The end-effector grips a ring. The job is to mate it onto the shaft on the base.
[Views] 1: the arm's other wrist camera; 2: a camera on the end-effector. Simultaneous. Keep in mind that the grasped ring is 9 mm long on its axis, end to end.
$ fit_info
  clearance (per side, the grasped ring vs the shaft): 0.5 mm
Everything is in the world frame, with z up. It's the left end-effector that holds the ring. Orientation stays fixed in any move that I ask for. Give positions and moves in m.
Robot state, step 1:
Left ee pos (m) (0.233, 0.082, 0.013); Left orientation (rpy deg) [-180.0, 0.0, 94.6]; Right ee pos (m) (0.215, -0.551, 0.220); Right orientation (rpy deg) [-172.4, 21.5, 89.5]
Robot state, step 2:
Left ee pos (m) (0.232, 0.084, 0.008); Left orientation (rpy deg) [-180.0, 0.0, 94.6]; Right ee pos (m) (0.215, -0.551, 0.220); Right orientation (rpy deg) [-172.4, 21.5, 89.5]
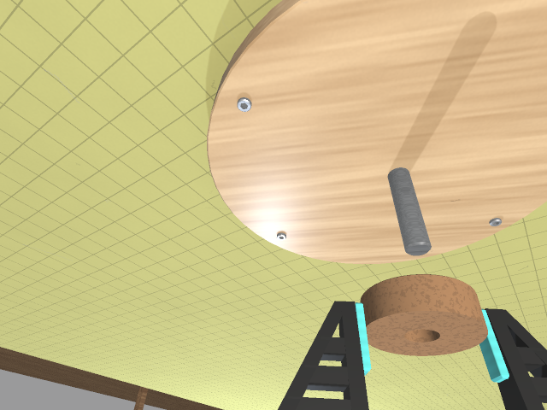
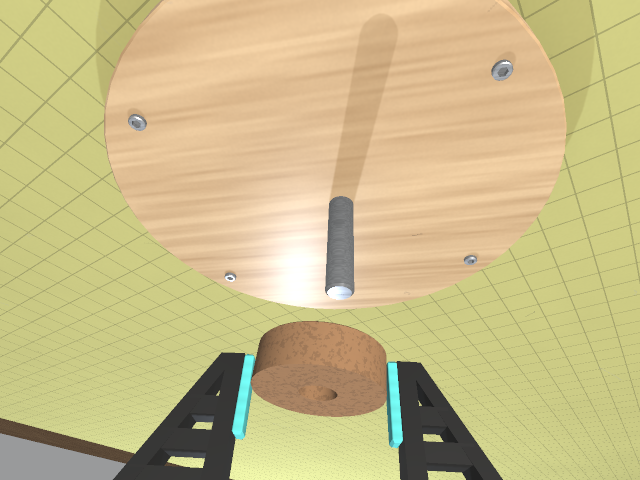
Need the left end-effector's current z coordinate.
0.008
